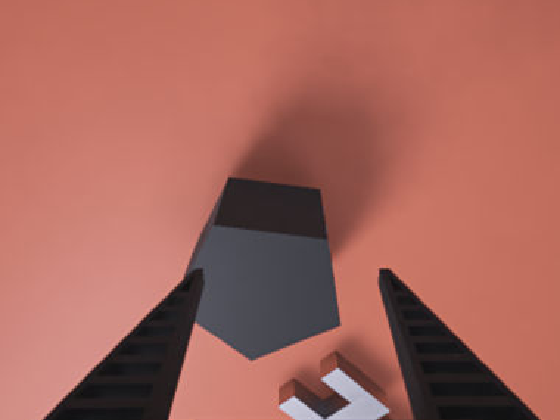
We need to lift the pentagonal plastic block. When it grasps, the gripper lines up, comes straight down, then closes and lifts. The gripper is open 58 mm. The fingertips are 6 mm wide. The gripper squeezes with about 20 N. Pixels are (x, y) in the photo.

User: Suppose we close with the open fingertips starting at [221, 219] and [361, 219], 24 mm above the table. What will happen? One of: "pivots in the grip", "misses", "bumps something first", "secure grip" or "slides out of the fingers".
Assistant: bumps something first
